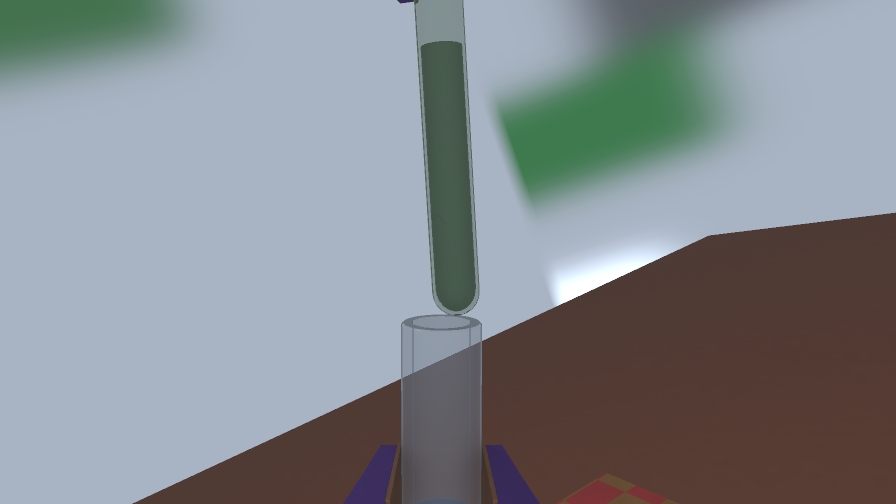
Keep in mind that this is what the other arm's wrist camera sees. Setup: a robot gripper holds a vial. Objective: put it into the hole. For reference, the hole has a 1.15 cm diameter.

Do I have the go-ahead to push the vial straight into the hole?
Not yet. Swing the vial's rear end 3 deg right, pivoting on its tip. Move the vial 3.0 mm left and 6.5 mm farther from the camera. Then slide it straight in.
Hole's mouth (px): (441, 322)
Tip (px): (457, 314)
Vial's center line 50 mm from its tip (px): (440, 39)
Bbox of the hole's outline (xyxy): [412, 316, 470, 328]
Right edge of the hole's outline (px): (470, 322)
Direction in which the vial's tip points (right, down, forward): [0.06, 1.00, 0.07]
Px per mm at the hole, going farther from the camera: 1.1
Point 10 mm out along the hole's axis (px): (441, 271)
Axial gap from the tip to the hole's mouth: 2.7 mm
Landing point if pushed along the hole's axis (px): (457, 329)
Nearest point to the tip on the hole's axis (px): (441, 308)
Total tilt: 4 deg
